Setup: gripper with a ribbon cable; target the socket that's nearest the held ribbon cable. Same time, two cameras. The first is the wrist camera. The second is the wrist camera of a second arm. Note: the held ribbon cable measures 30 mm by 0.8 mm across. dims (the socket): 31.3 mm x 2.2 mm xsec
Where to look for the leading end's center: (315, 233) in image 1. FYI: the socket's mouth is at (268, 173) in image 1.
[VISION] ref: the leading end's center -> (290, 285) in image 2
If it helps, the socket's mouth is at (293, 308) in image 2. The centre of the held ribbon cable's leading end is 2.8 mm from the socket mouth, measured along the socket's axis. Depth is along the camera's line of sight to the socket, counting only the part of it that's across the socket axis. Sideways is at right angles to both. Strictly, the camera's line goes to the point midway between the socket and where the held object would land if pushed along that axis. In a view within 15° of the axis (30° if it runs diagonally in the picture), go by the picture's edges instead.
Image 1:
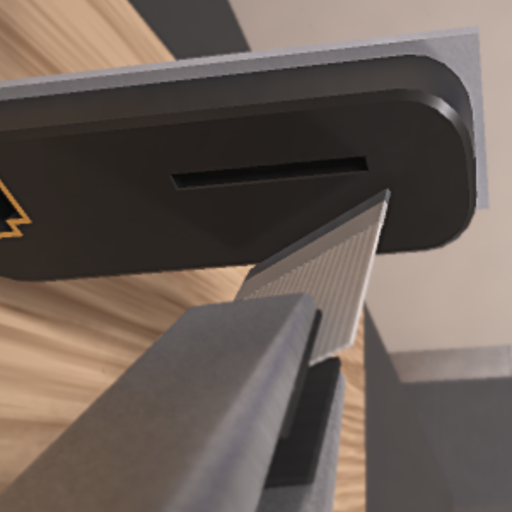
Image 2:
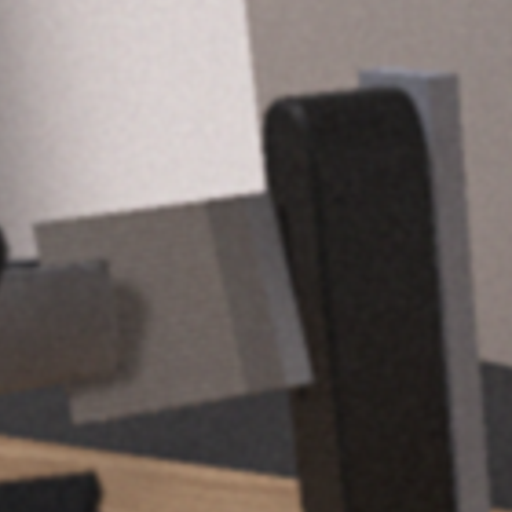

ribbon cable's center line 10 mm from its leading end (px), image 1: (301, 267)
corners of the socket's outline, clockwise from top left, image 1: (171, 176), (364, 157), (367, 171), (177, 189)
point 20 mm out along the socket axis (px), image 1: (227, 242)
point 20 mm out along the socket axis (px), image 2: (168, 327)
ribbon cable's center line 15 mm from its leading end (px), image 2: (192, 301)
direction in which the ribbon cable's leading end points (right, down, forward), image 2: [0.93, -0.18, 0.32]
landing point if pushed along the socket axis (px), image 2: (308, 283)
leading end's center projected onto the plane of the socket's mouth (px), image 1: (319, 224)
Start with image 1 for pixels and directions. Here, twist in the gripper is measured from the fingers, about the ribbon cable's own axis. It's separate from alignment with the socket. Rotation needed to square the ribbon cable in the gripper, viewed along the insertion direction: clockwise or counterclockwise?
Clockwise
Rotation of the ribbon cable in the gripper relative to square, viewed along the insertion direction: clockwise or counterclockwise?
Counterclockwise
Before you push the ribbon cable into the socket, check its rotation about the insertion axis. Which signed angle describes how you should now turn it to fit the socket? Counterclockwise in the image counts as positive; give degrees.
-25°
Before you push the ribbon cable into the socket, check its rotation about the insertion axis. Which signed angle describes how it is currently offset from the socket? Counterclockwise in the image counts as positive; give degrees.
+25°
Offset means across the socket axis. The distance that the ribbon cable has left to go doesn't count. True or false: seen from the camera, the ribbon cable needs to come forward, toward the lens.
True
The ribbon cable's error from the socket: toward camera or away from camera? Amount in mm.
Away from camera, 3.9 mm.
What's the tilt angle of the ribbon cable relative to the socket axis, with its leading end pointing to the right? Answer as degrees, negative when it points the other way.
1
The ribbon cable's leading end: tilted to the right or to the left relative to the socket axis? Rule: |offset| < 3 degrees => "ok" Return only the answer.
ok
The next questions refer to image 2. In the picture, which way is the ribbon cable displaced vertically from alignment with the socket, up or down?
Up
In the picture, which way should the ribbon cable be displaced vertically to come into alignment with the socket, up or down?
Down
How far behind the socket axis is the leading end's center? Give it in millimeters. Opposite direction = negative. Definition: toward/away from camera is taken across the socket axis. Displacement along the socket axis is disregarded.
-10.4
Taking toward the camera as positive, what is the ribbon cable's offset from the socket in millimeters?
10.4 mm
